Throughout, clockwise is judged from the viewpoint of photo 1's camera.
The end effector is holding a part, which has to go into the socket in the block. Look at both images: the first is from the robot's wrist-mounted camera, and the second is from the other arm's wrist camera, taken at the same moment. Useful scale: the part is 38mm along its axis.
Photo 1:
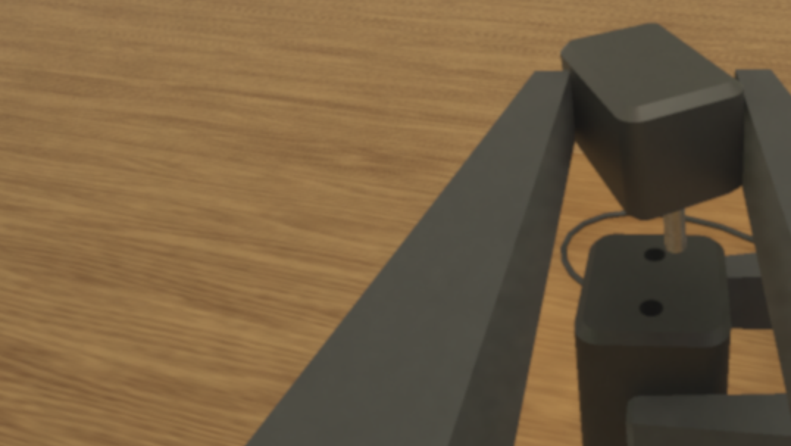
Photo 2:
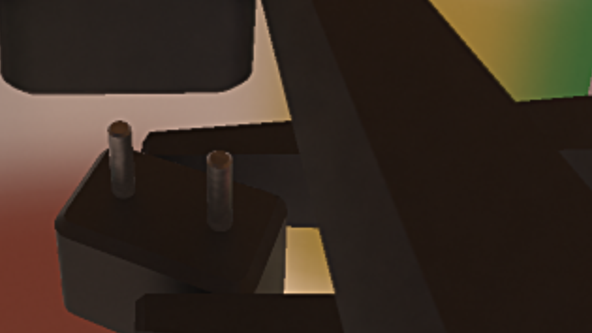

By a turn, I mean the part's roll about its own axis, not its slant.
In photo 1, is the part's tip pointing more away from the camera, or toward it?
away
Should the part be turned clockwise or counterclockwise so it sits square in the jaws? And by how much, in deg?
clockwise, 24°
